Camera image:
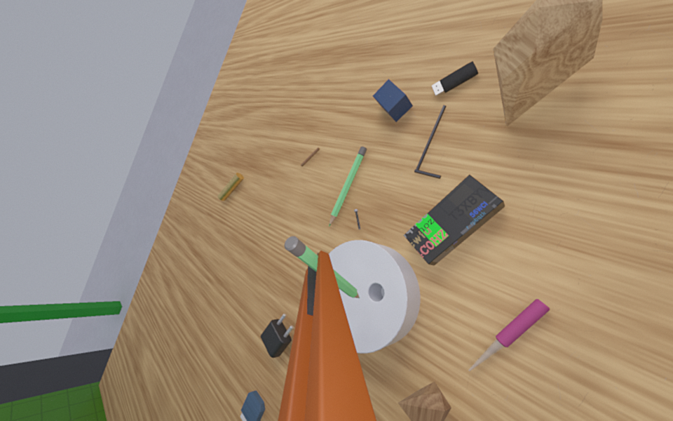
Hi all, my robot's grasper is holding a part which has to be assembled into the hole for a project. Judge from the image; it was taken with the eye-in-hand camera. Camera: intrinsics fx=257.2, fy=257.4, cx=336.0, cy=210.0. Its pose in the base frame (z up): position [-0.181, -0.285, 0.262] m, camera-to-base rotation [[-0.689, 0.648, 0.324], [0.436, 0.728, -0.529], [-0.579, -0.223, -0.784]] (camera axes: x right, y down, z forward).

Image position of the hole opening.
(375, 292)
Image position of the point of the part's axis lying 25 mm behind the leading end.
(348, 289)
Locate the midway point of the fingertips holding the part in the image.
(317, 261)
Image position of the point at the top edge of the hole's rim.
(374, 283)
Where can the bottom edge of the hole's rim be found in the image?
(376, 301)
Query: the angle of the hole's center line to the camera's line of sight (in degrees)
27°
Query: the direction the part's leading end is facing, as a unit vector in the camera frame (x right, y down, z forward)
[0.42, 0.53, 0.74]
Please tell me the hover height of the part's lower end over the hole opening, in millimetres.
22 mm
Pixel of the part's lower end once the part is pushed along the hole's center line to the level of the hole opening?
(371, 296)
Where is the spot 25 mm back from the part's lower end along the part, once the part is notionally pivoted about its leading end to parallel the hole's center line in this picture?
(343, 299)
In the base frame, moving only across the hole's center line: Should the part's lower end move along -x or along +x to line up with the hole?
-x
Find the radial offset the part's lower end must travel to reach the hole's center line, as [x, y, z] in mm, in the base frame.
[-6.2, -0.9, 0.0]
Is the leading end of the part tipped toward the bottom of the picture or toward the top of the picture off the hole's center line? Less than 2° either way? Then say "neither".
Down
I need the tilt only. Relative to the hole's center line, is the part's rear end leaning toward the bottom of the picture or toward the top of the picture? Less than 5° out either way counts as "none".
Up
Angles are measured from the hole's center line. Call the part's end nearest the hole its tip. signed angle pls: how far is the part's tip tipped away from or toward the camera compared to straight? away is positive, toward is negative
+11°
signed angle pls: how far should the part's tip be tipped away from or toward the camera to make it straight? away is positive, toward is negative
-11°
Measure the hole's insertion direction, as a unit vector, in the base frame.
[0.00, 0.00, -1.00]
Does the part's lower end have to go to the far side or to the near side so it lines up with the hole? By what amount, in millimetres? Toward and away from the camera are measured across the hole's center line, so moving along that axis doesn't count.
Near side, 5 mm
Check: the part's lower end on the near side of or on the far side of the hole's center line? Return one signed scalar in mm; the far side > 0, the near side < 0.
5
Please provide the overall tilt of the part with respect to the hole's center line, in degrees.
20°
